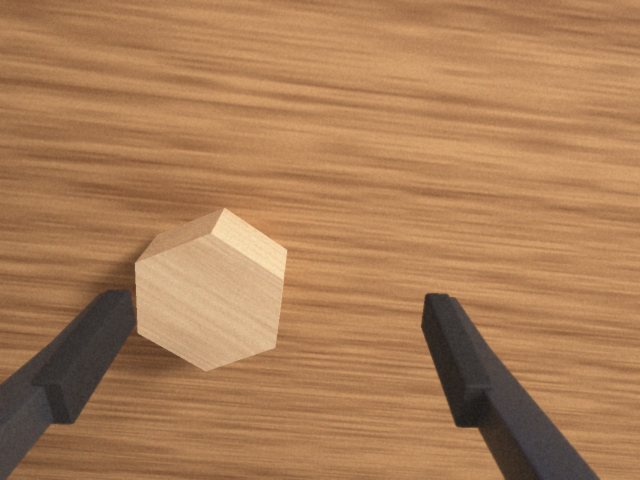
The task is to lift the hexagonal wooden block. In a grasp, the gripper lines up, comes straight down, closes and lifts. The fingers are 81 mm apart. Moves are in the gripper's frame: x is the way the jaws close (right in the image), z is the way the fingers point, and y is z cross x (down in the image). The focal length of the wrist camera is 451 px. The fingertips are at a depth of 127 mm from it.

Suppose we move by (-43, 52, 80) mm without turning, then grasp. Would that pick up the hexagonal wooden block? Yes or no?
Yes
